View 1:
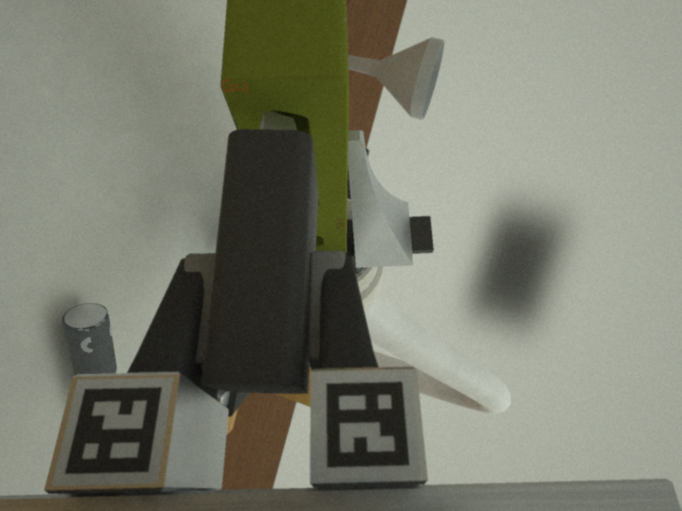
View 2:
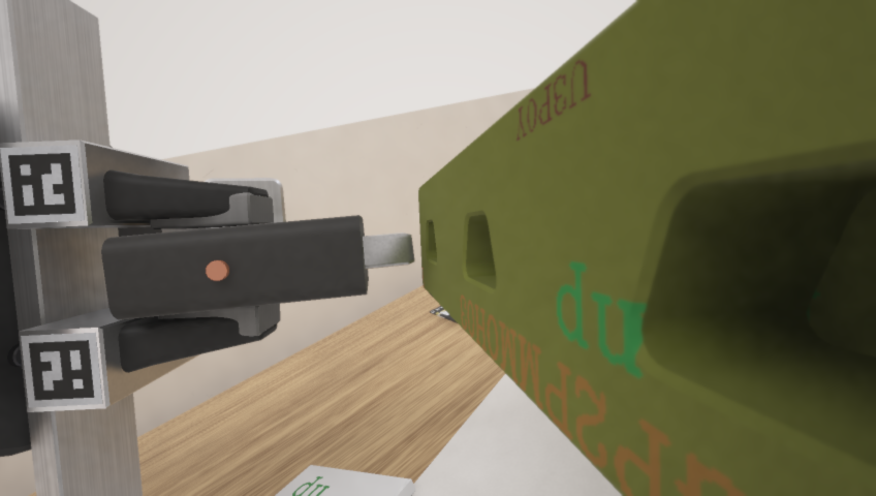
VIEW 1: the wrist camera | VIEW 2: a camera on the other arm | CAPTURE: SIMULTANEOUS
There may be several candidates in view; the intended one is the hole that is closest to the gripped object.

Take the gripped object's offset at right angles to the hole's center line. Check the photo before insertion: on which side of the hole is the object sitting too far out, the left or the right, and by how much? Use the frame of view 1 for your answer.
The left, 2 mm
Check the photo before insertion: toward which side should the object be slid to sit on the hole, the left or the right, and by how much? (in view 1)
The right, 2 mm
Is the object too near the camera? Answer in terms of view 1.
Yes
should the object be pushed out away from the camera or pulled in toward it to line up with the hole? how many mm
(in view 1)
pushed out away from the camera, 7 mm
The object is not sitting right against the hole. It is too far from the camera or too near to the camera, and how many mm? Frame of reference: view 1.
Too near to the camera, by 7 mm.
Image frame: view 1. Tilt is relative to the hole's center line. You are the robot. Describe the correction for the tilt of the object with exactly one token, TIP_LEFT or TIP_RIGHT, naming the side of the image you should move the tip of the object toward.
TIP_LEFT
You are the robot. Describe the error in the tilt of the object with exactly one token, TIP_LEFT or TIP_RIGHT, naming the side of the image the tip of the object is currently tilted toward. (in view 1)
TIP_RIGHT
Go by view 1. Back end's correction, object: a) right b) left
a
